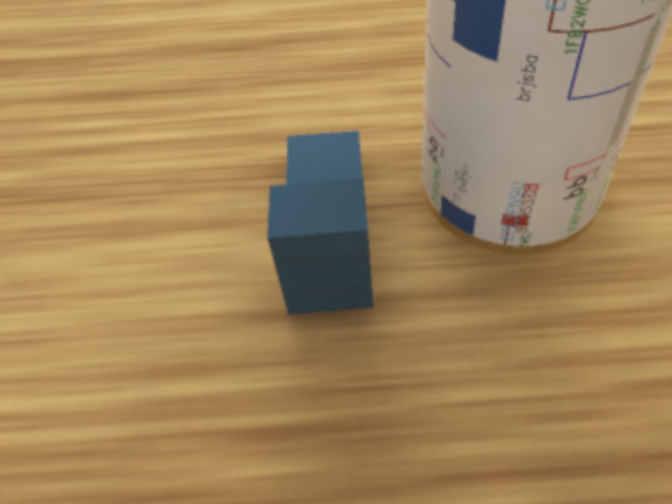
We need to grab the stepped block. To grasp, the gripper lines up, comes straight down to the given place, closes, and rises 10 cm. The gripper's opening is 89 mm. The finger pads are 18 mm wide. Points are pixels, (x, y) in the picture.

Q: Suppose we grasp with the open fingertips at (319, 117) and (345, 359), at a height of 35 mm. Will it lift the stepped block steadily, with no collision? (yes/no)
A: yes
